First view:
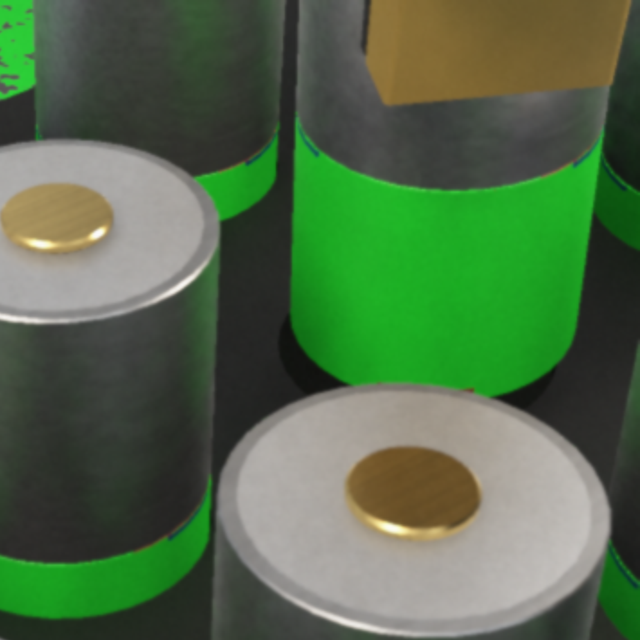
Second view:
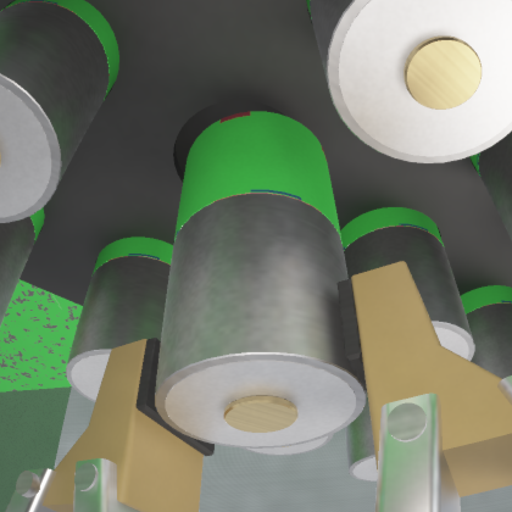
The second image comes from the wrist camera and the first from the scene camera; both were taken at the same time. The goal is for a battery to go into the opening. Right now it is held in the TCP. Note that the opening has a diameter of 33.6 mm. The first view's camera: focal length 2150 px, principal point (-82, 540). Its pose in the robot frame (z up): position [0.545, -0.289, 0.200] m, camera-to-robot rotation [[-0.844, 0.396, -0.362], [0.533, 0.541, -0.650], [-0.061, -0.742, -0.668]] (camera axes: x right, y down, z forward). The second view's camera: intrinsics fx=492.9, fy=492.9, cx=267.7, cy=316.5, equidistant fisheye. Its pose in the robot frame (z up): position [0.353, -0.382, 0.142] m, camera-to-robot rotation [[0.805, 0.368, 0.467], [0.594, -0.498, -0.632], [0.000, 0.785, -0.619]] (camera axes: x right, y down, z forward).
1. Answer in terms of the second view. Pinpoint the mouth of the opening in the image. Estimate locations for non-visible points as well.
(240, 159)

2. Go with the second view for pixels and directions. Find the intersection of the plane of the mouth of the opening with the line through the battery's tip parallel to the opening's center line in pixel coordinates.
(257, 152)

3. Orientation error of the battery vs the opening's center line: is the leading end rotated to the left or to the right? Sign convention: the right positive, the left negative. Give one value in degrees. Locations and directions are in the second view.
-2

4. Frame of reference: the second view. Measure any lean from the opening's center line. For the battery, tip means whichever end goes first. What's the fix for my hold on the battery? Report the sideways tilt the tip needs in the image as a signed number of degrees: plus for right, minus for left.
2°

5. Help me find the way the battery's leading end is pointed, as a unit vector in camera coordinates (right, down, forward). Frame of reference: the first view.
[0.09, 0.73, 0.68]

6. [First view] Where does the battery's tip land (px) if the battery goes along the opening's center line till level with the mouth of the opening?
(424, 370)

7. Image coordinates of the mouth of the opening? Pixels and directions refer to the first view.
(416, 346)

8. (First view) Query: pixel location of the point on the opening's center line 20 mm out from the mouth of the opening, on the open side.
(432, 209)

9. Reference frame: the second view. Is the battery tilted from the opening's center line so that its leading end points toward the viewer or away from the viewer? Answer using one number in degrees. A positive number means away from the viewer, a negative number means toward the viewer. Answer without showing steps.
-1

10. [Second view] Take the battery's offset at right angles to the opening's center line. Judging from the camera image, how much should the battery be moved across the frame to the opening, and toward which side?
4.2 mm toward the left

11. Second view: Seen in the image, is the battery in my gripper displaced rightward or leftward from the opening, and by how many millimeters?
Rightward, 4.2 mm

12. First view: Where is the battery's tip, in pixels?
(431, 316)

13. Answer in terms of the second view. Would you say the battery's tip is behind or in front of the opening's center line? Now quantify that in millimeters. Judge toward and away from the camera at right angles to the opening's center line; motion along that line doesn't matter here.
2.2 mm in front

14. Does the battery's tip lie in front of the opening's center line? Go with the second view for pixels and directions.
yes

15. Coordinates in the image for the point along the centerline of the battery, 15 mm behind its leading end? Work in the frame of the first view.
(440, 211)

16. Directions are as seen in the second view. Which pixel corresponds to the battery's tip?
(256, 171)

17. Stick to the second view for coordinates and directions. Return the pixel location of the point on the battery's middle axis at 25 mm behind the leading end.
(257, 245)
